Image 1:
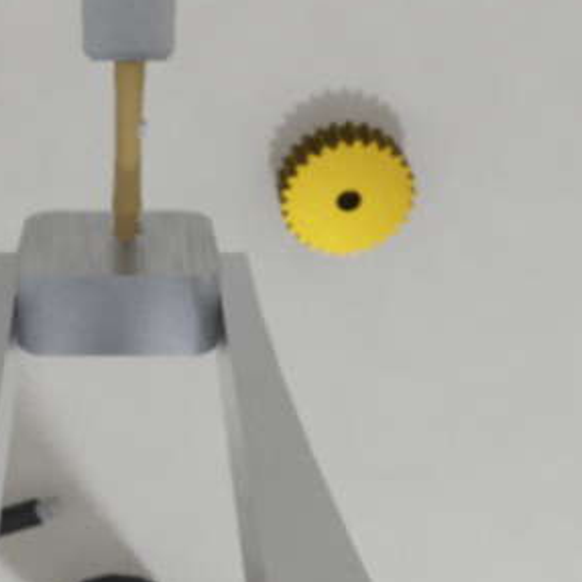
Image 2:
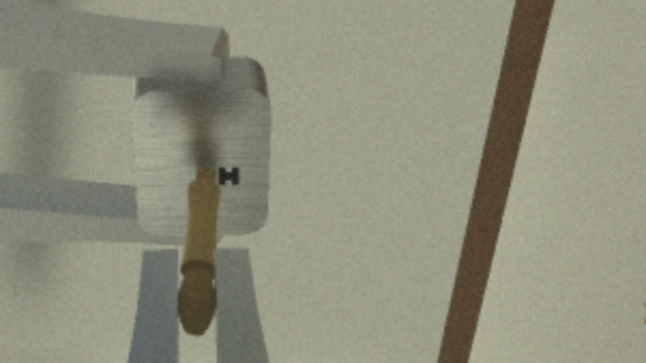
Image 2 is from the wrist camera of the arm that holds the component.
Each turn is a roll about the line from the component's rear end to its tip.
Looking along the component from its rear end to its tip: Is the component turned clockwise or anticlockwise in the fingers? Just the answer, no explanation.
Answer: clockwise
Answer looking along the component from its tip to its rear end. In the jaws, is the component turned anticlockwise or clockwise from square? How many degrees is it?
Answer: anticlockwise, 10°
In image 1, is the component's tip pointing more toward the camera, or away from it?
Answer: away
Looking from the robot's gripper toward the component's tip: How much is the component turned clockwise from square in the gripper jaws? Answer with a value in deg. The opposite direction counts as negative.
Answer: 10
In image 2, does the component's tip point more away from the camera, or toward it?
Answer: away
